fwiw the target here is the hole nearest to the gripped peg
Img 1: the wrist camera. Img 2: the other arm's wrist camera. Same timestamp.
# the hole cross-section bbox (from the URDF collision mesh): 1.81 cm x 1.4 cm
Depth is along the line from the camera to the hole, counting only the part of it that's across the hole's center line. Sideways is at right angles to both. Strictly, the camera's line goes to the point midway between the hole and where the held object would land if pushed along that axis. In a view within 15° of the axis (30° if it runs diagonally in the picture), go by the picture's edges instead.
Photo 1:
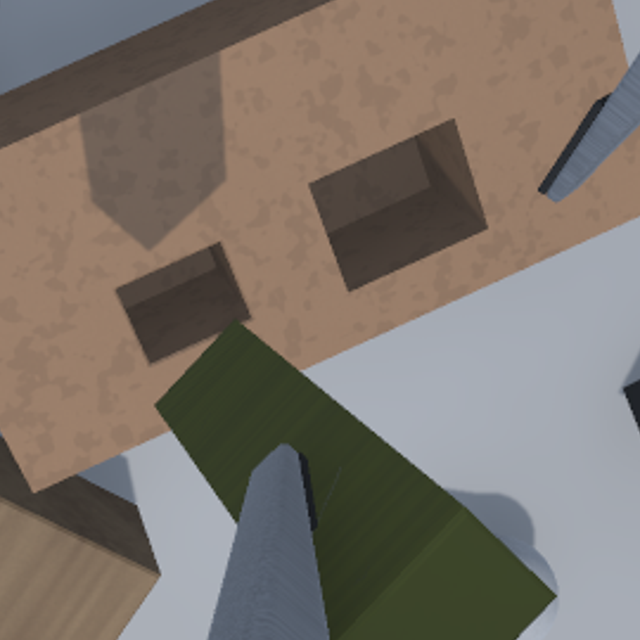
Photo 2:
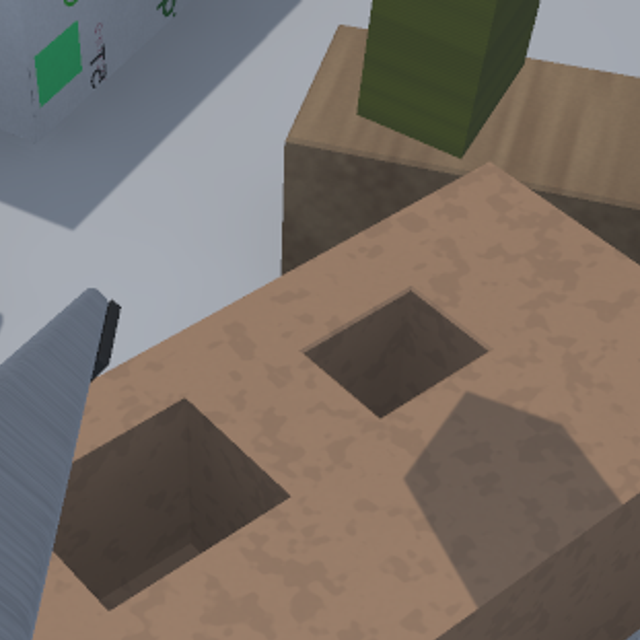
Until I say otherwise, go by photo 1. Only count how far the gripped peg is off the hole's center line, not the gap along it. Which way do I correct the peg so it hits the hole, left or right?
right
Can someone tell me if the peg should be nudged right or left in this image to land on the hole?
It should be nudged right.
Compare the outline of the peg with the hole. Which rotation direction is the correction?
Clockwise
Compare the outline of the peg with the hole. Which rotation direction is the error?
Counterclockwise
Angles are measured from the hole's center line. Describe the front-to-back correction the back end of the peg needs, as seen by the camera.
Leaning away from the camera
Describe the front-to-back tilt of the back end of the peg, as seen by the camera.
Leaning toward the camera
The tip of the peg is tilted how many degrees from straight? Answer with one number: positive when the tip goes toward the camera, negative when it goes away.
-7.5°
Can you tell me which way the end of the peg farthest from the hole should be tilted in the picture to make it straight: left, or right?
Left
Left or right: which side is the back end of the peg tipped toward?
Right
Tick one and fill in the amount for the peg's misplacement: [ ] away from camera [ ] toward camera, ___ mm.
Toward camera, 1.2 mm
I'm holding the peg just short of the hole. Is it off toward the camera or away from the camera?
It's off toward the camera.
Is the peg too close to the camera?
Yes.
